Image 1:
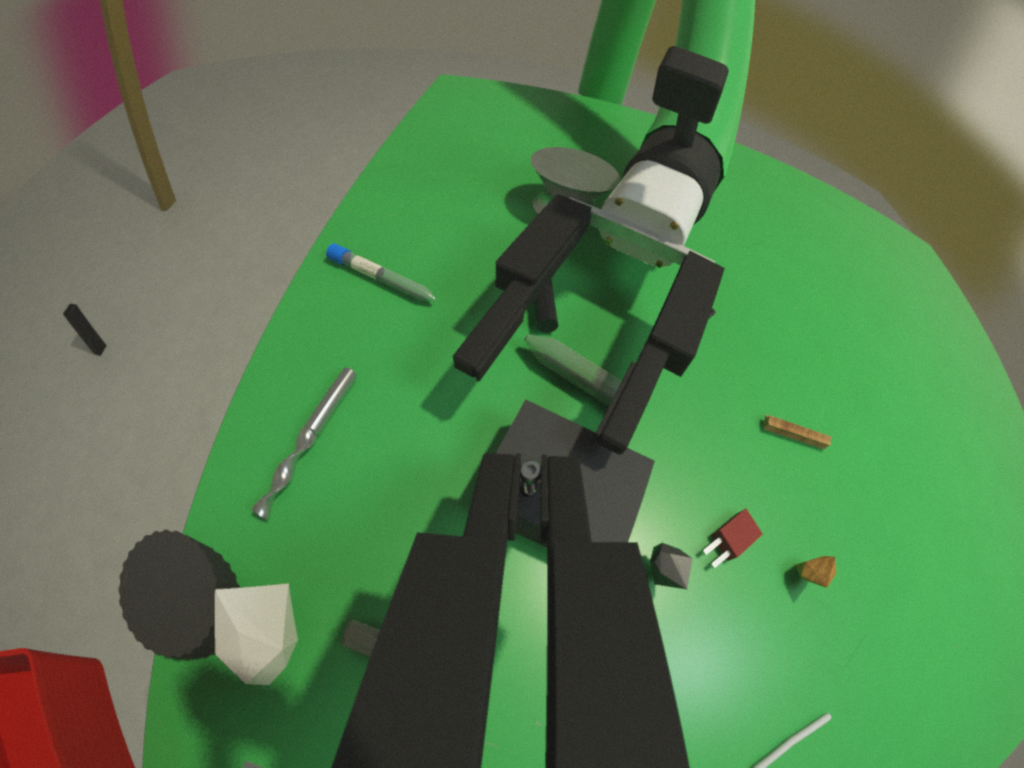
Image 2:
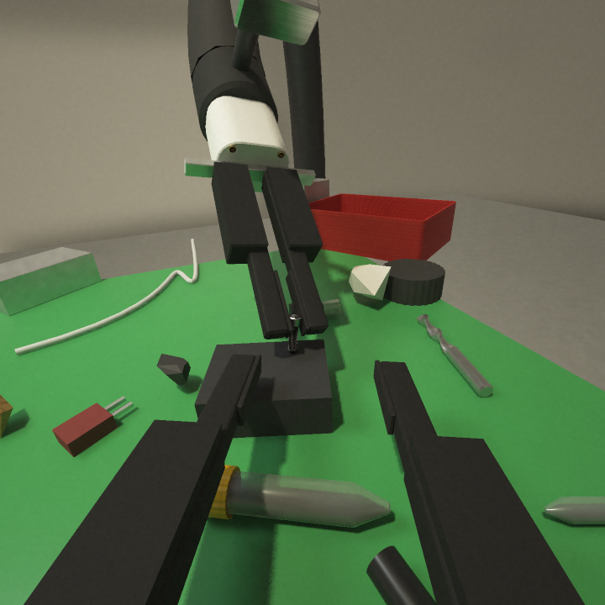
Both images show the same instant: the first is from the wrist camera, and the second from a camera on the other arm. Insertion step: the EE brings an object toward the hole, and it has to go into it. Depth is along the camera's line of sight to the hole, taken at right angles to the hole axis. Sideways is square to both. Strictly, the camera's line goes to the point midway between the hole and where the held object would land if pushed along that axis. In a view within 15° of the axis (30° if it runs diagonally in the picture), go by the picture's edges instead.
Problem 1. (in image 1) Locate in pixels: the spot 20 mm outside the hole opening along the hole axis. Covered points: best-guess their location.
[535, 472]
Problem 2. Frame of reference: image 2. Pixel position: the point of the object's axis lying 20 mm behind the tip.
[295, 317]
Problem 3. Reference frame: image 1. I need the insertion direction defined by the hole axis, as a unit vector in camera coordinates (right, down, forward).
[-0.14, 0.54, 0.83]
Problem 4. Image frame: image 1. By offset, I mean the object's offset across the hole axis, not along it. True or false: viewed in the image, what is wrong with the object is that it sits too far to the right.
True
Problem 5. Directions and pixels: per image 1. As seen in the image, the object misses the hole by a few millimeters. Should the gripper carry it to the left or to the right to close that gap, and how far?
To the left, 0.9 mm
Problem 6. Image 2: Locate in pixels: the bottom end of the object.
[292, 349]
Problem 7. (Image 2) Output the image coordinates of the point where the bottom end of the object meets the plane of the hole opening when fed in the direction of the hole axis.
[292, 352]
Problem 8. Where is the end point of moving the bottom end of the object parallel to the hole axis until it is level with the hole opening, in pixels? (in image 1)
[528, 490]
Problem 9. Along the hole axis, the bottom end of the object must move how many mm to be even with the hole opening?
2.0 mm
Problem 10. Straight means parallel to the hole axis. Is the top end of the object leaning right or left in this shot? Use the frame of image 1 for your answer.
Left.
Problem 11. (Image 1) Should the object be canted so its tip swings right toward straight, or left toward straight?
Left
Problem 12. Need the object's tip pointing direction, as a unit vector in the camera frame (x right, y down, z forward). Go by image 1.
[0.02, 0.54, 0.84]
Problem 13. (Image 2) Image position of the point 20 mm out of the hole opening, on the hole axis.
[291, 321]
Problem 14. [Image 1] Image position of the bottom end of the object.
[529, 488]
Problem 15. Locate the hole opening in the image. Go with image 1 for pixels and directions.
[526, 490]
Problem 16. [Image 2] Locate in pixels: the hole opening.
[293, 351]
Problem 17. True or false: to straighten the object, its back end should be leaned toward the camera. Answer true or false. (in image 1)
false
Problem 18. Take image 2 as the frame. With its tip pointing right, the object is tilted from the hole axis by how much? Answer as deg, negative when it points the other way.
-8
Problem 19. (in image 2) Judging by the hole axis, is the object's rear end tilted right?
Yes
